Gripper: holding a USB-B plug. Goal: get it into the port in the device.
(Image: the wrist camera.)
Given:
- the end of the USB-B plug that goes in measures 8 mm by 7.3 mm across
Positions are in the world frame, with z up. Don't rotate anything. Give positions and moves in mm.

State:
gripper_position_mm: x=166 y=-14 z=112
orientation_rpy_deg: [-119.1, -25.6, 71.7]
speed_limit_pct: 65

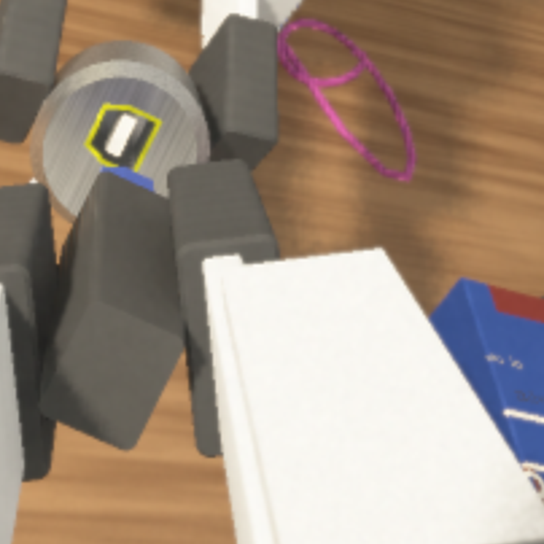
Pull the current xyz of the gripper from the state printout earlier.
x=166 y=-14 z=112
